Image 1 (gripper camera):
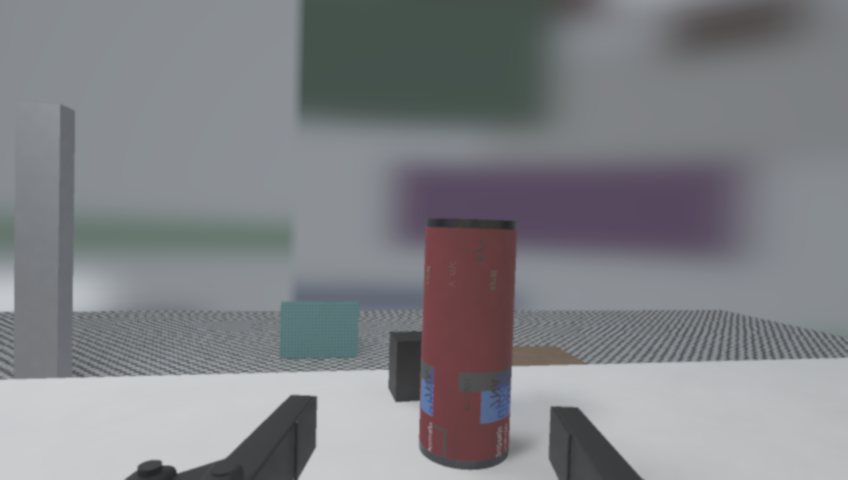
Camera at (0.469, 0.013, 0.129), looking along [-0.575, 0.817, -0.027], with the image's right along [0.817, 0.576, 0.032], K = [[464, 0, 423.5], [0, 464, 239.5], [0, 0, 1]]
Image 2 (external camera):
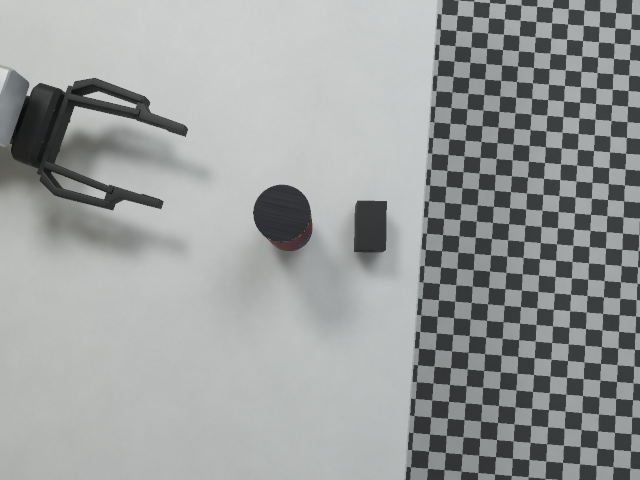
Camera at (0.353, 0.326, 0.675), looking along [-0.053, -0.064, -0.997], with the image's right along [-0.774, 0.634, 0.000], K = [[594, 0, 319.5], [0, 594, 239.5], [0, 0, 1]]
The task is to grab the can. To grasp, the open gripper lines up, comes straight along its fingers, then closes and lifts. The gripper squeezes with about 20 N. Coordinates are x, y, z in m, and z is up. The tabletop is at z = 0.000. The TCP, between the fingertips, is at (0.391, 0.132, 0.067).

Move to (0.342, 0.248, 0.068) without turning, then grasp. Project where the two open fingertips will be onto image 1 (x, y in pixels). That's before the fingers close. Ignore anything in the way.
(412, 331) and (537, 336)

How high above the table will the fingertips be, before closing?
0.068 m

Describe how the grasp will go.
It's held firmly, and lifts cleanly.

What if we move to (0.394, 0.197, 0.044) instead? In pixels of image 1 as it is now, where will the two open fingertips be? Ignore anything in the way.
(437, 428) and (609, 436)
